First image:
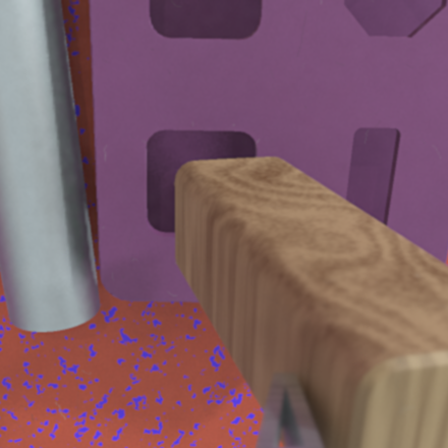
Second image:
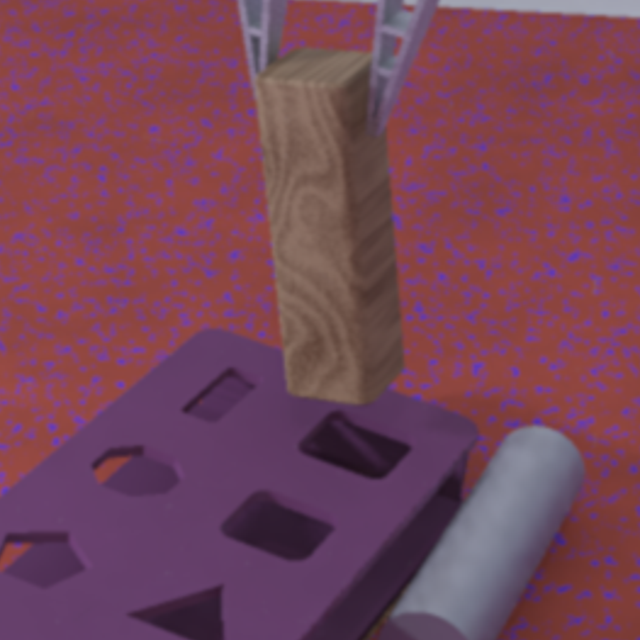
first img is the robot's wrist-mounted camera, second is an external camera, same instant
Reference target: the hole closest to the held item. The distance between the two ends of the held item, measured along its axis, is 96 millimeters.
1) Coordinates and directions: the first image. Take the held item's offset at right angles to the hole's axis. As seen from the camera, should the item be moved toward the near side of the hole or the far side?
near
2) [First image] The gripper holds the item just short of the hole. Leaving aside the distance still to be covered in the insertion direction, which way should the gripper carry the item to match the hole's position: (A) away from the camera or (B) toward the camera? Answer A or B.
B
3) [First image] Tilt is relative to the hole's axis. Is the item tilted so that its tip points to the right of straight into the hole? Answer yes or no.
no
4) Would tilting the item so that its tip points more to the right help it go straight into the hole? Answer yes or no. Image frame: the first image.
yes
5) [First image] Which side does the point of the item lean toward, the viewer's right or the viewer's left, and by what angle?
The viewer's left, 13°
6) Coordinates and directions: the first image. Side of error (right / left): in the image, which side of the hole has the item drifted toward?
Right
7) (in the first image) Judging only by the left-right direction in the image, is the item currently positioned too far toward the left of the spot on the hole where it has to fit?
No
